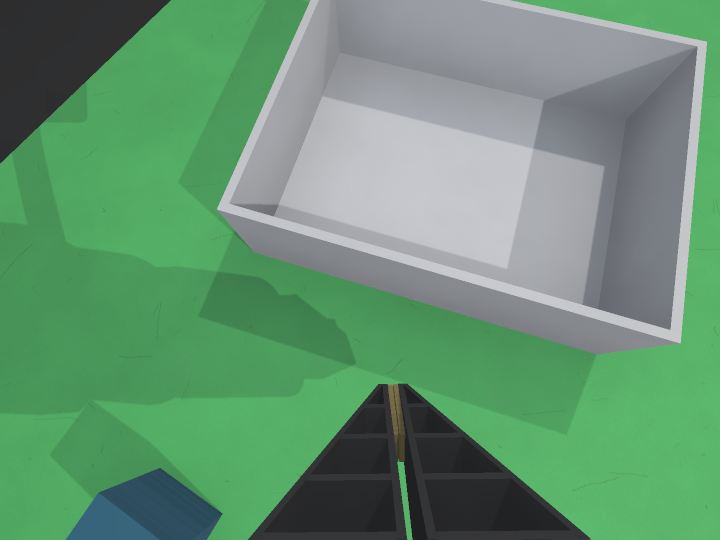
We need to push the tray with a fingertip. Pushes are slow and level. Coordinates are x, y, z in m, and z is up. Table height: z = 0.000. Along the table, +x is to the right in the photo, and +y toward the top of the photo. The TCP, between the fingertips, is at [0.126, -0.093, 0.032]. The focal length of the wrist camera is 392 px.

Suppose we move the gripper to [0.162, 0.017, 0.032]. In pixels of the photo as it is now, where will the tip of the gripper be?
[459, 166]

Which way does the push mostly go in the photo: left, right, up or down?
up

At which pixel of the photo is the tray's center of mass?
[457, 165]

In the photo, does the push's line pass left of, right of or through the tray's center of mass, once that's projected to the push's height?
Through it

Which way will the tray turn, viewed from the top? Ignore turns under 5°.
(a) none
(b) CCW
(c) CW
a

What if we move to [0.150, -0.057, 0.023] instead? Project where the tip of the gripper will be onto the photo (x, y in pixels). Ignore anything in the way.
[439, 316]

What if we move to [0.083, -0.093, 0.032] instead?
[291, 396]
